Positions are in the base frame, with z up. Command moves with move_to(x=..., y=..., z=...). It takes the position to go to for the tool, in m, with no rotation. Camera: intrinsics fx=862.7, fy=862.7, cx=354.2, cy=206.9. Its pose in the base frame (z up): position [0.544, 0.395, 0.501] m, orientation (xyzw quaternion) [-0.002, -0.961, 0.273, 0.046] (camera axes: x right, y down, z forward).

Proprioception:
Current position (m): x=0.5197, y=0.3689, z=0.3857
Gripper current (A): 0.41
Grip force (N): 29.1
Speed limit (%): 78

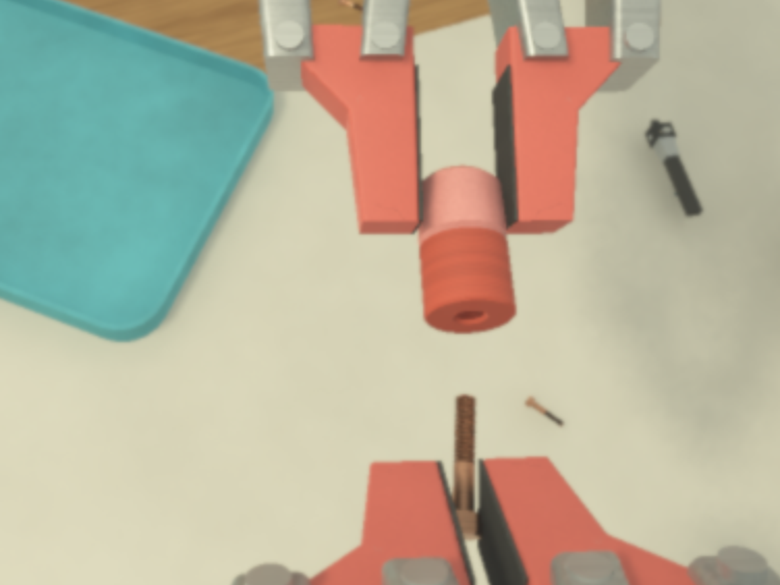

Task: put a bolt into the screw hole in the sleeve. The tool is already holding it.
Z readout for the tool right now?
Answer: 0.3857

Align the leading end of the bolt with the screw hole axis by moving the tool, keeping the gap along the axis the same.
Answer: move_to(x=0.5165, y=0.3687, z=0.3797)
